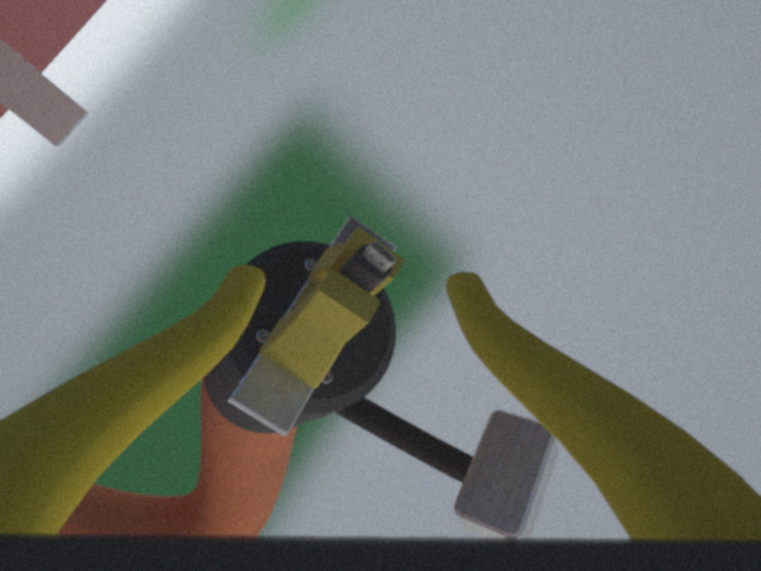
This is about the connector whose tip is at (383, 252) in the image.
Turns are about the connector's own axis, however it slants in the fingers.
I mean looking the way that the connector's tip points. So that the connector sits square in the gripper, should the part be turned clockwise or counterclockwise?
Clockwise
